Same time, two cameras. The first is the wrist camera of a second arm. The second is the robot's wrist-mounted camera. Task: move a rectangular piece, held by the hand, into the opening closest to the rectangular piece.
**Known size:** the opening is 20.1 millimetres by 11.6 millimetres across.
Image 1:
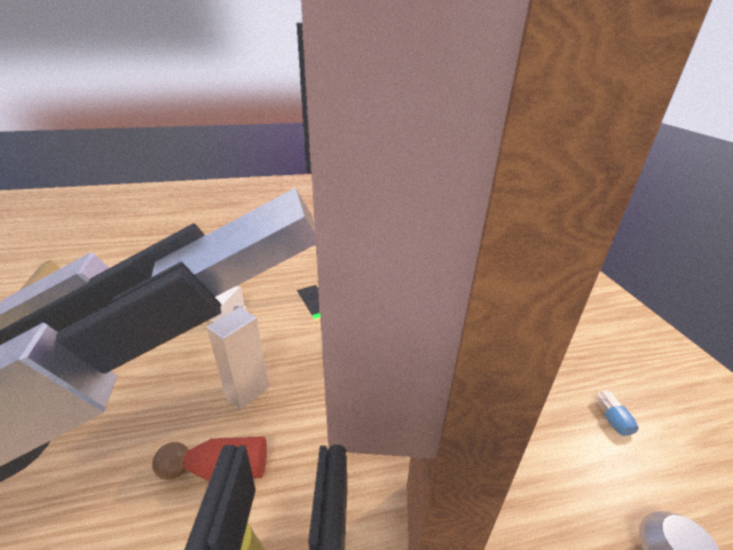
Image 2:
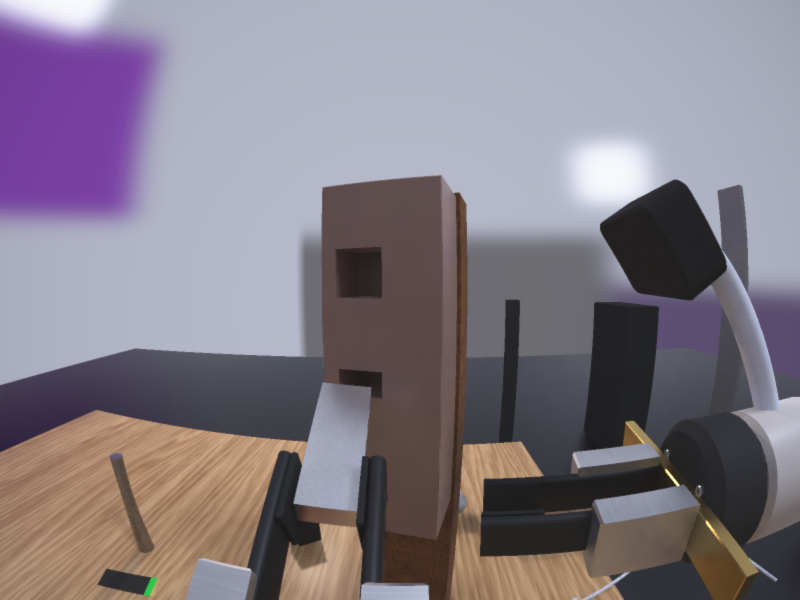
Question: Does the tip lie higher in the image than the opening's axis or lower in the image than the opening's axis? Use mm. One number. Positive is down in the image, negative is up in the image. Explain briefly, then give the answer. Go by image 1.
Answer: Tip at [307, 214], opening at [334, 210]
Gap along the axis ≈ 9.4 mm
Pushed straight in, it lands at [335, 215]
Its miss has a component of 4.6 px down in the image
Scale that way ≈ 3.08 px/mm
Offset = 4.6 / 3.08 = 1.5 mm
Final answer: 1.5
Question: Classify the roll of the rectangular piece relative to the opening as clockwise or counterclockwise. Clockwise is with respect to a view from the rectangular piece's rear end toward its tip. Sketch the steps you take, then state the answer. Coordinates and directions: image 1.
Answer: Across its tip, its midline runs from [299, 201] to [315, 226]
Matched to the opening, that would run from [299, 199] to [315, 227]
So it's rolled about 10° clockwise
Final answer: clockwise
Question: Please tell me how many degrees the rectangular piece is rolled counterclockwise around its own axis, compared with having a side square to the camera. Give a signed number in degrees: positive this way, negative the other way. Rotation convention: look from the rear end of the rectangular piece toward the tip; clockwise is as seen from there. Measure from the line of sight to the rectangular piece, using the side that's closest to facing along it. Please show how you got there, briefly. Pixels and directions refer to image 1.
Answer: Across its tip, its midline runs from [299, 201] to [315, 226]
Square to the camera, that would run from [299, 198] to [315, 229]
So it's rolled about 30° clockwise
Final answer: -30
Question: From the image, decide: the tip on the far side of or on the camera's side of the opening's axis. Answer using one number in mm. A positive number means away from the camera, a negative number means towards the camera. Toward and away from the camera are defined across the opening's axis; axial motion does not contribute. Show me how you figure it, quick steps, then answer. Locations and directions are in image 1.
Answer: Image 1: tip at [307, 214], opening at [334, 210]
Image 2: tip at [346, 395], opening at [360, 383]
Let g be the gap along the axis, d the offset away from image 1's camera, and s the offset downward in image 1
s ≈ 1.5 mm
In image 1 it looks 8.9 mm out along the axis: 0.99 g - 0.13 d = 8.9
In image 2 it looks 7.2 mm out along the axis: 0.47 g + 0.86 d + 0.16 s = 7.2
Solving: g = 9.4 mm, d = 3.0 mm
Final answer: 3.0
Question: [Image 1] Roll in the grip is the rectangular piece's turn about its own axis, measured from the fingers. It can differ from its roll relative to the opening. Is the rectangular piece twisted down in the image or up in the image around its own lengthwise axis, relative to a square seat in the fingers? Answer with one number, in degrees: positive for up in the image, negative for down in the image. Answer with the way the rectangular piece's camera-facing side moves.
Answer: -6
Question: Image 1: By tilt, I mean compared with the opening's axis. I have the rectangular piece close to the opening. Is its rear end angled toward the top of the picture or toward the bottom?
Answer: Bottom
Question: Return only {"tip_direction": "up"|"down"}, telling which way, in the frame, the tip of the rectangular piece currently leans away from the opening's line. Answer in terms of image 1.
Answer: {"tip_direction": "up"}
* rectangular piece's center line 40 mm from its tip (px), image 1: [203, 268]
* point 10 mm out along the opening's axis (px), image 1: [304, 209]
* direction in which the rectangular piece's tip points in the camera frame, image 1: [0.89, -0.46, -0.05]
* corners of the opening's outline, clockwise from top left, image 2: [338, 368], [381, 372], [382, 398], [339, 394]
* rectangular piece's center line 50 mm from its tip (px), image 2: [329, 500]
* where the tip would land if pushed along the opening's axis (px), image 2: [355, 388]
